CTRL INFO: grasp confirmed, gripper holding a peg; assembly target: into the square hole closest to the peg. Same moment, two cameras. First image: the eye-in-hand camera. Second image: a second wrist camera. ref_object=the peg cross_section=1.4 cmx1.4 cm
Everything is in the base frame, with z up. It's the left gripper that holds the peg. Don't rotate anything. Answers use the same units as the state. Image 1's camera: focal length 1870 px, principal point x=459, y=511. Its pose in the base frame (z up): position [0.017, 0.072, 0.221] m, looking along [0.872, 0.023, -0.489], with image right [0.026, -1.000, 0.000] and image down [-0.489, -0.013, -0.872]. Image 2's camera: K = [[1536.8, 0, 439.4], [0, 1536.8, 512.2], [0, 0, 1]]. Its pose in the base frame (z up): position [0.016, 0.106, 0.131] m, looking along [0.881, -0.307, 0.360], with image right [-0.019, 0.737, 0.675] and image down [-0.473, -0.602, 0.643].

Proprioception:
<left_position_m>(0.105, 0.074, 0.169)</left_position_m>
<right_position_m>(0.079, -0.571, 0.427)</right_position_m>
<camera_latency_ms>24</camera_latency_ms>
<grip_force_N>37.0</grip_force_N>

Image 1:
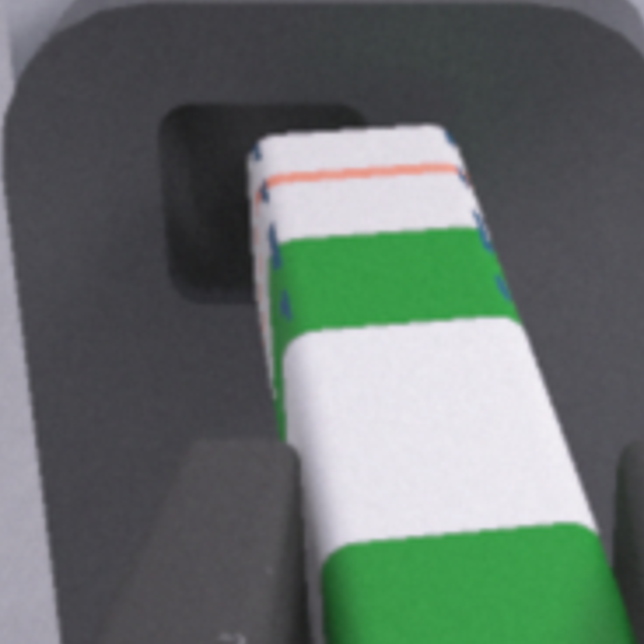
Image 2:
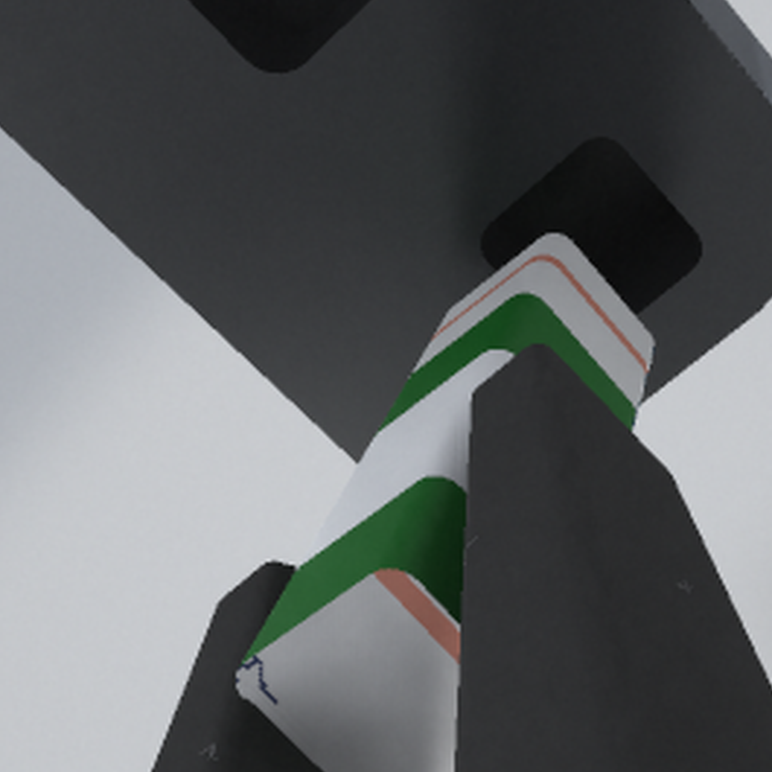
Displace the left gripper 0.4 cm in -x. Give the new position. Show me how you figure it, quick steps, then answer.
Now at (0.105, 0.074, 0.169)
Move by (-0.004, 0.000, 0.000)
x: 0.105 - 0.004 = 0.101
y: 0.074 + 0.000 = 0.074
z: 0.169 + 0.000 = 0.169
=> (0.101, 0.074, 0.169)
